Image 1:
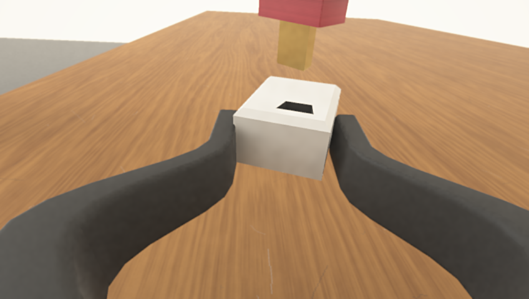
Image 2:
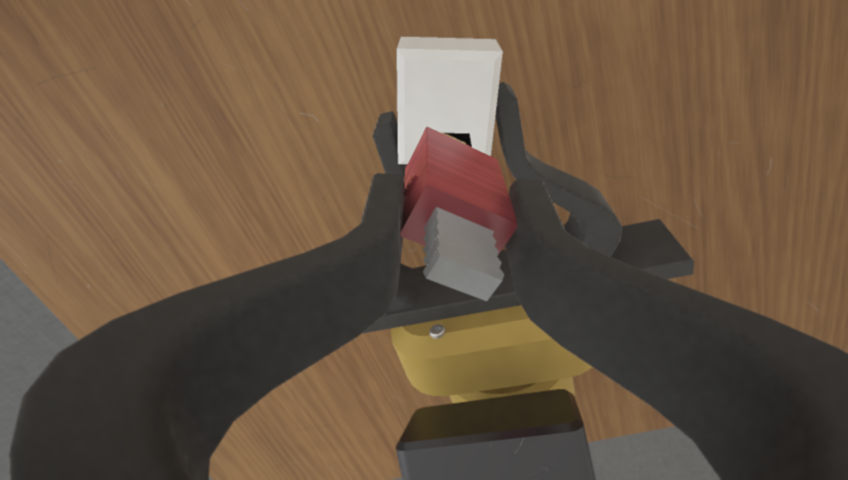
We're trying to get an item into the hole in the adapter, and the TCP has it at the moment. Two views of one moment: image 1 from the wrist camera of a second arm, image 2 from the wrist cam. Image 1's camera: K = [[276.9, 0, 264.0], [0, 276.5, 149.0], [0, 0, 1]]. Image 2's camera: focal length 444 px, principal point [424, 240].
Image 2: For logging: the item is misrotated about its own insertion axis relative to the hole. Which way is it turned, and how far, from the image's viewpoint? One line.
clockwise 24 degrees
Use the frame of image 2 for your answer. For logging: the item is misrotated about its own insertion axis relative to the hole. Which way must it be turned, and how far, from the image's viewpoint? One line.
counterclockwise 24 degrees
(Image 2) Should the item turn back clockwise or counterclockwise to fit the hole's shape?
counterclockwise
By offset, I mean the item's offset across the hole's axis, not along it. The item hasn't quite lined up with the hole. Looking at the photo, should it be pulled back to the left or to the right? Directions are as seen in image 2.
It should be pulled back to the right.
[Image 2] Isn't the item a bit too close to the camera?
Yes
